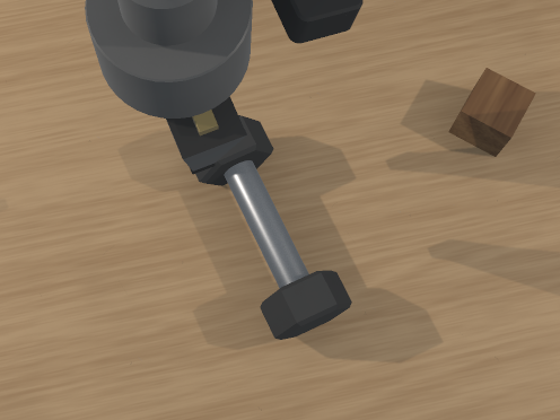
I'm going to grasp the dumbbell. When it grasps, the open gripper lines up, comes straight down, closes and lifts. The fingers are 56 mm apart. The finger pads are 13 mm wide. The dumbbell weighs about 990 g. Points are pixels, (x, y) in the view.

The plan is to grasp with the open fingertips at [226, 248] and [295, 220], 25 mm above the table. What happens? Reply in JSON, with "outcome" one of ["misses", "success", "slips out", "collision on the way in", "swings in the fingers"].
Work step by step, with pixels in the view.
Way in: clear.
The fingers overlap it by 14 mm from their tips.
Width at the pads: 23 mm
Once gripped, the pads press on it head-on.
Weight: about 990 g
Center of mass: [267, 226], 3 mm horizontally from the middle of where it's gripped
The pads can hold that.
Answer: {"outcome": "success"}
